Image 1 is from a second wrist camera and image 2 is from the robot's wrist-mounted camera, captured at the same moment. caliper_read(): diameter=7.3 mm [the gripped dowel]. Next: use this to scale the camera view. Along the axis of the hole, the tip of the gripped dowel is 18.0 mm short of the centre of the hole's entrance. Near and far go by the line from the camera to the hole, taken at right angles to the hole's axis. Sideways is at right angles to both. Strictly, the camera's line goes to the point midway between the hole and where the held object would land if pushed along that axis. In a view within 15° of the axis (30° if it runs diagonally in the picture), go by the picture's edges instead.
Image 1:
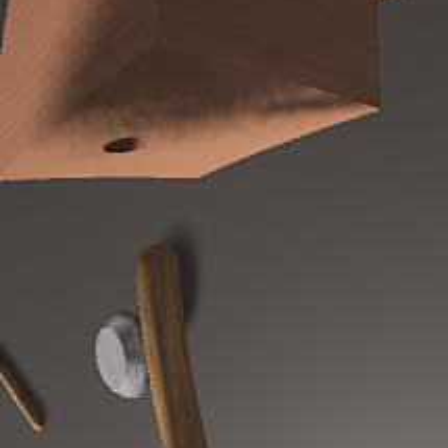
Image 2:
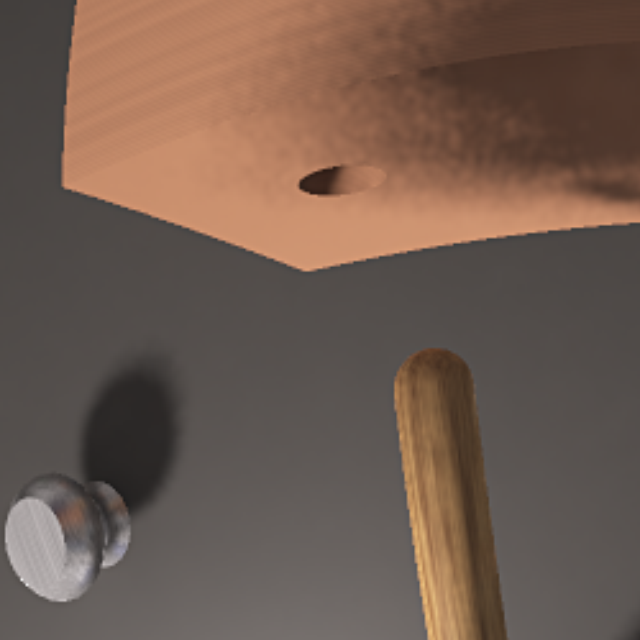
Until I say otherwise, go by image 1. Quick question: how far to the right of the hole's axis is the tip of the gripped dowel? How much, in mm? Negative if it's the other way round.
4.2
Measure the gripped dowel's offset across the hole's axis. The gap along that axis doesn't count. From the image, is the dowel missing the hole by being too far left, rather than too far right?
No
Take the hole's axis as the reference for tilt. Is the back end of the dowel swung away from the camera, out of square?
No
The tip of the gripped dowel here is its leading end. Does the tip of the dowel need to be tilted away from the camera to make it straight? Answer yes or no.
no
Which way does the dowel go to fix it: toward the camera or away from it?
Away from the camera, 5.7 mm.
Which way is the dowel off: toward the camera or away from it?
Toward the camera, 5.7 mm.
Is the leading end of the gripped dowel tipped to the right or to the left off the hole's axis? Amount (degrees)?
Right, 3°
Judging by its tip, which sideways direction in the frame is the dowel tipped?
Right
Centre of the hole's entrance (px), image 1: (126, 145)
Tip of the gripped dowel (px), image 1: (155, 244)
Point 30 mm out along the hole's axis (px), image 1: (142, 328)
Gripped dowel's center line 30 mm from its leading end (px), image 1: (183, 439)
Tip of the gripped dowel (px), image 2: (429, 349)
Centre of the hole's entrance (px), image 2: (342, 181)
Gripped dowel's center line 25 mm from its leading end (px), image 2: (464, 617)
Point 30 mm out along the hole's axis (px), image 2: (371, 486)
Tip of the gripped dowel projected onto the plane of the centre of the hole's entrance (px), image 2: (413, 166)
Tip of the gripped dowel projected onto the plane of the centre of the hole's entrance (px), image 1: (149, 131)
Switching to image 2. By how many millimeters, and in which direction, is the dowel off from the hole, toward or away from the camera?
1.9 mm toward the camera
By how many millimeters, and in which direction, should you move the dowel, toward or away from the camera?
1.9 mm away from the camera
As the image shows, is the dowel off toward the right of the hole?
Yes
